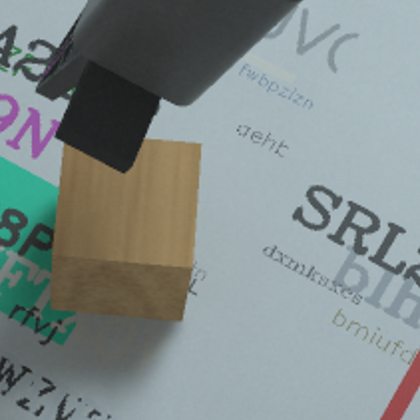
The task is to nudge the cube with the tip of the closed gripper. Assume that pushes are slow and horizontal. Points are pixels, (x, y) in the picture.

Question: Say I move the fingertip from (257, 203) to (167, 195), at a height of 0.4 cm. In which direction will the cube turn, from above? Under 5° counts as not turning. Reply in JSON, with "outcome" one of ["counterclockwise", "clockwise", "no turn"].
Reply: {"outcome": "counterclockwise"}
